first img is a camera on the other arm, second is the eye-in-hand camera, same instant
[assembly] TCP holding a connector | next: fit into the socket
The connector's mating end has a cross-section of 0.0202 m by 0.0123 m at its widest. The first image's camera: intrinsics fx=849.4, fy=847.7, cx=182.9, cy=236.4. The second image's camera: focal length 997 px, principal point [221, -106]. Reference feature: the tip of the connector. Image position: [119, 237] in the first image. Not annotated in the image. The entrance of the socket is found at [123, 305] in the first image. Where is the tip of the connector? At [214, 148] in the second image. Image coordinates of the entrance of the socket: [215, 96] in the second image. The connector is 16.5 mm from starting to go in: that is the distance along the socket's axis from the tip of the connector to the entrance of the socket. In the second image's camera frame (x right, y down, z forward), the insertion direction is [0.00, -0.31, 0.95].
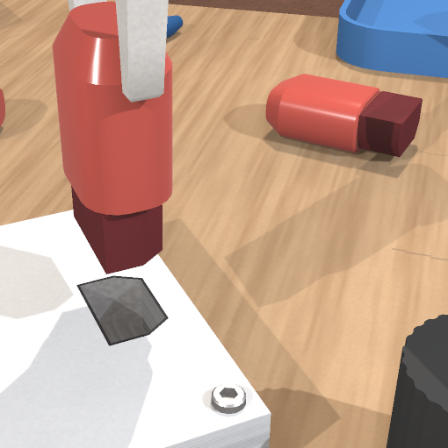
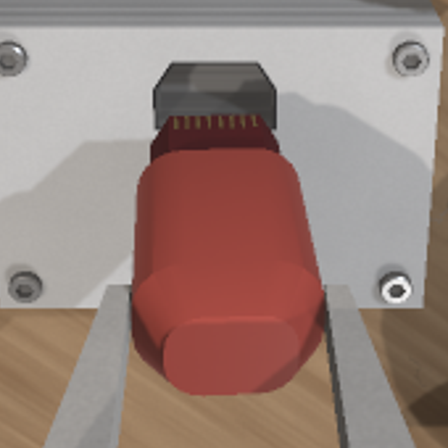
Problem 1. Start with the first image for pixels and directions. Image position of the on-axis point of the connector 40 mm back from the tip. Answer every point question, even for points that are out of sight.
[110, 42]
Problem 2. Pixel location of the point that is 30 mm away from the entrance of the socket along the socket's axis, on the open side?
[115, 176]
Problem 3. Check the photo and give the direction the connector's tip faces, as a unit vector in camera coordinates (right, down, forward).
[-0.01, 0.81, 0.59]
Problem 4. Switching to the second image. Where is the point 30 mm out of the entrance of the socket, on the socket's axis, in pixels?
[213, 200]
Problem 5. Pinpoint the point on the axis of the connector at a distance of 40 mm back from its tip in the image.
[229, 331]
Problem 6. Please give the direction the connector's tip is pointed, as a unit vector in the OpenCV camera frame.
[-0.05, -0.31, 0.95]
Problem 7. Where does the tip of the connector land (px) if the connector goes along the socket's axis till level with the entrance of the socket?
[214, 96]
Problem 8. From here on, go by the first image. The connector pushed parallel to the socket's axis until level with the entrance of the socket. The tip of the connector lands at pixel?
[124, 305]
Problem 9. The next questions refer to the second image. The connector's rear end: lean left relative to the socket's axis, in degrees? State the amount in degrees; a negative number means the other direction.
-3
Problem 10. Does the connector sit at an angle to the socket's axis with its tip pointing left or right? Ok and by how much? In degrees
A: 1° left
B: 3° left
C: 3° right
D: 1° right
B
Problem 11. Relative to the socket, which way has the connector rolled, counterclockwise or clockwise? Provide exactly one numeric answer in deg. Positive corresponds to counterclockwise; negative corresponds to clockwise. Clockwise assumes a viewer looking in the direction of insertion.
0
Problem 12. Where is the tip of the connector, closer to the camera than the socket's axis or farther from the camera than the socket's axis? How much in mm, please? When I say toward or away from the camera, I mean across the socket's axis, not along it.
0 mm
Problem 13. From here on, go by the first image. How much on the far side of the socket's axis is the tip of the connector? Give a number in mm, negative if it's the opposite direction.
0
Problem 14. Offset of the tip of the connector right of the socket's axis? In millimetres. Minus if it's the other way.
0
